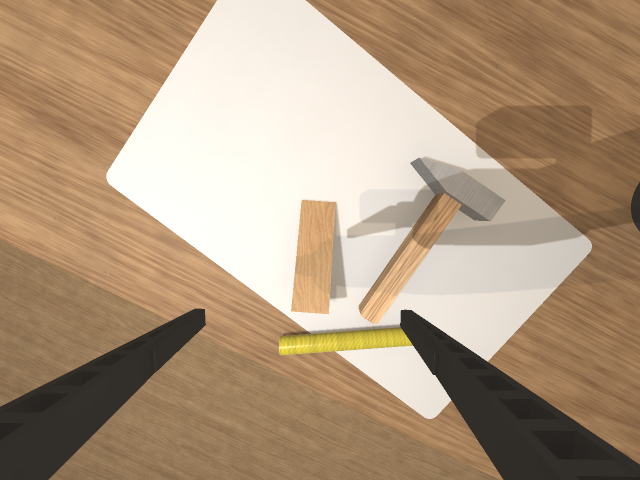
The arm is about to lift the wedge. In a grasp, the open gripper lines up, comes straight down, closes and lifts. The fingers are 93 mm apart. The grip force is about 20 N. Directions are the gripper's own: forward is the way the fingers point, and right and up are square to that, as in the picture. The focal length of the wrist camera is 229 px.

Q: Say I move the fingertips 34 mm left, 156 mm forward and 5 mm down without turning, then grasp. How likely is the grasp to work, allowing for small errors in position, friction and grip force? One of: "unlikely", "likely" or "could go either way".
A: unlikely

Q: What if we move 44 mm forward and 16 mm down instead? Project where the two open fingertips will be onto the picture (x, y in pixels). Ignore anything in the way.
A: [240, 310] and [377, 311]

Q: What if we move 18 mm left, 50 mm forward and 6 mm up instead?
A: [216, 276] and [350, 277]

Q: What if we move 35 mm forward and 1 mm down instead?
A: [233, 294] and [381, 294]

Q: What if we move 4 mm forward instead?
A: [210, 312] and [397, 314]

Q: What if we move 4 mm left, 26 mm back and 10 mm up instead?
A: [156, 323] and [412, 325]

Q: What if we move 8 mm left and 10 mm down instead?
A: [190, 336] and [382, 337]

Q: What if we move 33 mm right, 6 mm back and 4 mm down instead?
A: [271, 330] and [478, 332]

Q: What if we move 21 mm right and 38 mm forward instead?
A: [268, 290] and [413, 291]
